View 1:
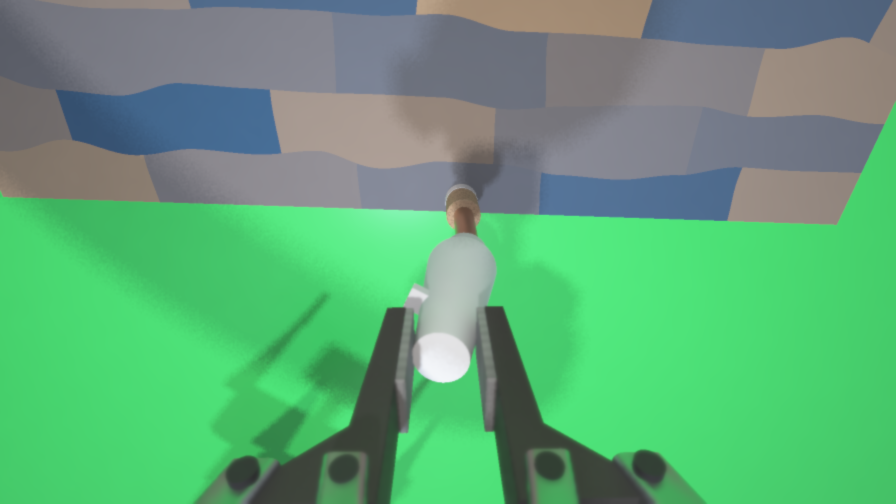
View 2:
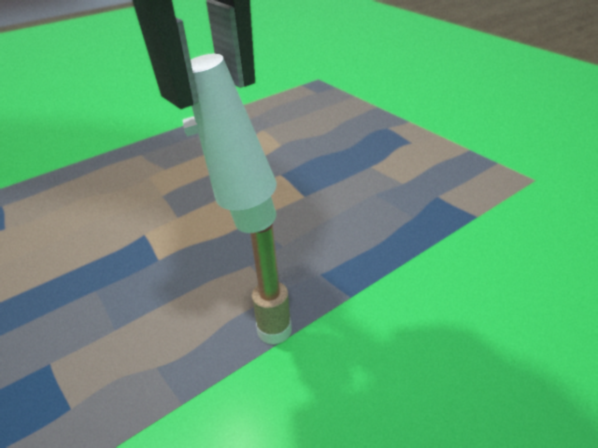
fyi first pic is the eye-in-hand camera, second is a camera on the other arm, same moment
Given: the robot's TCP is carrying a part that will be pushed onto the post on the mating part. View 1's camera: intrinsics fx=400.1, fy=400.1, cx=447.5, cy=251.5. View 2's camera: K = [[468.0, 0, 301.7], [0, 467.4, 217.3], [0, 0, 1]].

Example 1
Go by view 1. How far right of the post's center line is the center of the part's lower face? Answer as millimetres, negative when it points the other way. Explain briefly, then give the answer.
Leading end at (465, 253), post at (468, 251)
Gap along the axis ≈ 4.1 mm
Pushed straight on, it lands at (464, 249)
Its miss has a component of 3.8 px left
Scale that way ≈ 2.34 px/mm
Offset = 3.8 / 2.34 = 1.6 mm
So: -1.6
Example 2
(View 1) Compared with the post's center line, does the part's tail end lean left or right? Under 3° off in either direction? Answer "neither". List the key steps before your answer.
Leading end at (465, 253)
50 mm back along its center line: (451, 313)
If it were straight, that would be at (473, 323)
The difference has a component of 20.7 px left
At about 3.3 px/mm, that's 20.7 / 3.3 = 6.3 mm
Its tail end leans asin(6.3 / 50) = 7° that way, so its leading end points right
So: left
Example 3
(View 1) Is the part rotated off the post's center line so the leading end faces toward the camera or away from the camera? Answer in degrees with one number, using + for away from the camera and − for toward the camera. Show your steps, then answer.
Leading end at (465, 253)
50 mm back along its center line: (451, 313)
If it were straight, that would be at (473, 323)
The difference has a component of 11.4 px toward the camera
At about 2.77 px/mm, that's 11.4 / 2.77 = 4.1 mm
Its tail end leans asin(4.1 / 50) = 5° that way, so its leading end points away from the camera
So: +5
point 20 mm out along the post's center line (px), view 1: (471, 273)
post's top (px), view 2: (260, 225)
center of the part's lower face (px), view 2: (255, 218)
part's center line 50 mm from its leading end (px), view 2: (221, 120)
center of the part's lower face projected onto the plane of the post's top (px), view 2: (256, 225)
